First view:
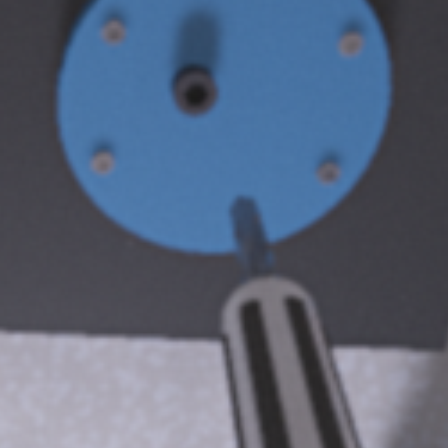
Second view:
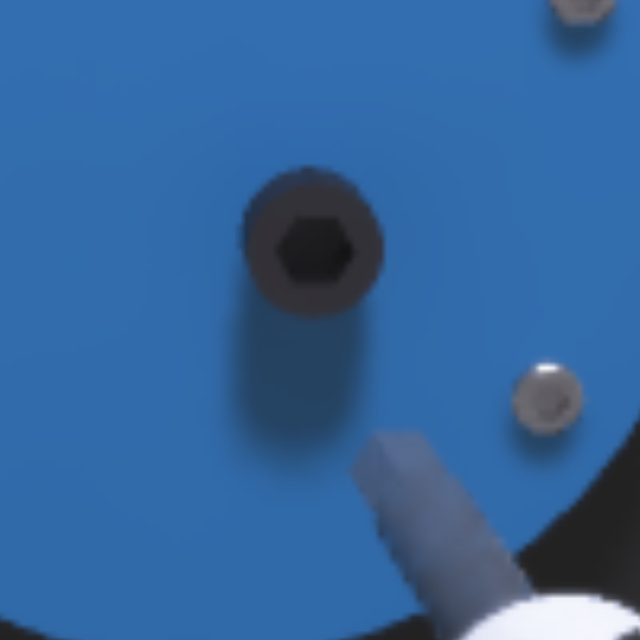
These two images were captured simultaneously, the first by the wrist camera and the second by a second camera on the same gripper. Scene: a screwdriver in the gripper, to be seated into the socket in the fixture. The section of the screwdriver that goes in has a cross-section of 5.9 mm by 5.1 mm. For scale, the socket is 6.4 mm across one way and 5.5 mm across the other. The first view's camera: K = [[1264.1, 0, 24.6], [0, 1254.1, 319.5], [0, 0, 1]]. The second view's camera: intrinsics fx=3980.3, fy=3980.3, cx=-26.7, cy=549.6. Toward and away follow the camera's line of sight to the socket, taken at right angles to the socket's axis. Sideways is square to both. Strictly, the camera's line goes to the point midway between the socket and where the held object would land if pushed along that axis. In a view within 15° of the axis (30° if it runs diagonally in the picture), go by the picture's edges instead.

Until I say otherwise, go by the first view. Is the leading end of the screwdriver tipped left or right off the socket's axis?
Right
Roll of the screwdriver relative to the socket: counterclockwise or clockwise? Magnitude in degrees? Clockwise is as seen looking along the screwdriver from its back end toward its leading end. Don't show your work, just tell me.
3° counterclockwise
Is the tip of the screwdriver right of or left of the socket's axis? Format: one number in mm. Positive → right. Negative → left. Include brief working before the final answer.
Leading end at x=243, y=208, socket at x=195, y=95
Gap along the axis ≈ 69.7 mm
Pushed straight in, it lands at x=201, y=94
Its miss has a component of 5.3 px right
Scale that way ≈ 4.24 px/mm
Offset = 5.3 / 4.24 = 1.2 mm
So: 1.2
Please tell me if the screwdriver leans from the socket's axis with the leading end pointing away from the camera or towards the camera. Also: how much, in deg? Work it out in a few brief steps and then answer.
If it were straight, the screwdriver would be seen about 25° from end-on
It's seen about 22° from end-on
Its back end leans 25 - 22 = 3° towards the camera, so its leading end points away from the camera
So: 3° away
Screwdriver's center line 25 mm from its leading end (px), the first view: x=255, y=260
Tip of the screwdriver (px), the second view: x=394, y=468
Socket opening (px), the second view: x=315, y=251
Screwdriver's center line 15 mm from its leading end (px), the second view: x=438, y=539
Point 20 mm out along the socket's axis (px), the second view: x=339, y=302
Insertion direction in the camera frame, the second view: [-0.01, -0.26, 0.96]
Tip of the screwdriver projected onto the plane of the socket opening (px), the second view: x=299, y=254
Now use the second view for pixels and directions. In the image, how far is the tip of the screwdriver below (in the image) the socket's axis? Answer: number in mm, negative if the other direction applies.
0.2
